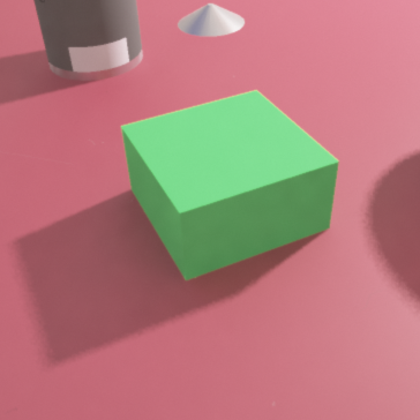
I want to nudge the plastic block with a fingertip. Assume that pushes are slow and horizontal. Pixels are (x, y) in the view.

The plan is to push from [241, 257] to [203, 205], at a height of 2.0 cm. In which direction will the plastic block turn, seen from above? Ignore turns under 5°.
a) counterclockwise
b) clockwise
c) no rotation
b
